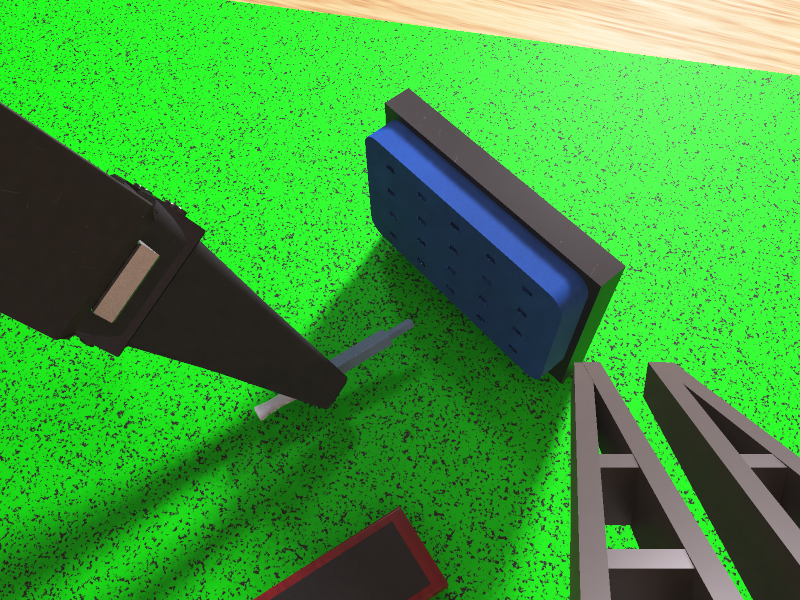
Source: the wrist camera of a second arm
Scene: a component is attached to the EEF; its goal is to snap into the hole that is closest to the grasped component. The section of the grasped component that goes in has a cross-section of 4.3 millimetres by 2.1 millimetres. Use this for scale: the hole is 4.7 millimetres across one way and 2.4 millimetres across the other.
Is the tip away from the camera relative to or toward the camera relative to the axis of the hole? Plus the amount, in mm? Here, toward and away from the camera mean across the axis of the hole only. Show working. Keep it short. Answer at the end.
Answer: Tip at [411, 321], hole at [450, 289]
Gap along the axis ≈ 19.8 mm
Pushed straight in, it lands at [449, 292]
Its miss has a component of 2.8 px away from the camera
Scale that way ≈ 0.96 px/mm
Offset = 2.8 / 0.96 = 2.9 mm
Final answer: 2.9 mm away
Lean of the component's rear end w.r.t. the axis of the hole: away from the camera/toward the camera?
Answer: away
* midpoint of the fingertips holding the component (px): [324, 382]
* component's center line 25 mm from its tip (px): [355, 355]
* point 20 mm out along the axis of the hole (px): [411, 319]
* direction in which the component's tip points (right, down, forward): [0.85, -0.50, 0.18]
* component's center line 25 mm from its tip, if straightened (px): [360, 360]
